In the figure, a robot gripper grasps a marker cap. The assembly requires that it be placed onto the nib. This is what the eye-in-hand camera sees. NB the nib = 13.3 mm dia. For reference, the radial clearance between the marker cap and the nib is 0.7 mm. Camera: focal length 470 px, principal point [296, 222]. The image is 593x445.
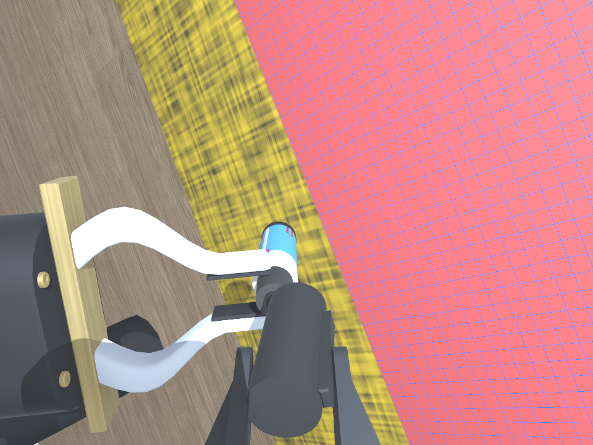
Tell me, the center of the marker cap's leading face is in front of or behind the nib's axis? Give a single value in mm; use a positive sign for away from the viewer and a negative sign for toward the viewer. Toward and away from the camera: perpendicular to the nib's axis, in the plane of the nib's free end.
-3
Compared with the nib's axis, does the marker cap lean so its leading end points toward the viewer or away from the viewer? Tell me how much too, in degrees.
Toward, 9.2°
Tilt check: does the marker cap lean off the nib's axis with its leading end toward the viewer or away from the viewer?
Toward
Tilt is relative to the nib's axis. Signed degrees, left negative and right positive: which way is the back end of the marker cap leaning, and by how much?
-5.2°
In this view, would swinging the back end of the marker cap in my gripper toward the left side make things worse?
Yes
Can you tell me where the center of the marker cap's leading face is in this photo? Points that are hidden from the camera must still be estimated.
[297, 307]
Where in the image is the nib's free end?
[272, 313]
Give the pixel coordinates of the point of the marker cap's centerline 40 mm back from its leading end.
[284, 402]
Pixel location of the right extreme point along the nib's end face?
[278, 313]
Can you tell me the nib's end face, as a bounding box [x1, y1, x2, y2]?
[266, 307, 278, 319]
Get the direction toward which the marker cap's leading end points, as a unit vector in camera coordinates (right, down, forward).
[0.08, -0.38, 0.92]
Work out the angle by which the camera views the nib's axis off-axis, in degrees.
24.7°
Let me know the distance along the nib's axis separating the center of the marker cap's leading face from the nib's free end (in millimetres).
2 mm
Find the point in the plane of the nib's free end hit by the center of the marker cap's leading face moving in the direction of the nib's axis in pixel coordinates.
[297, 304]
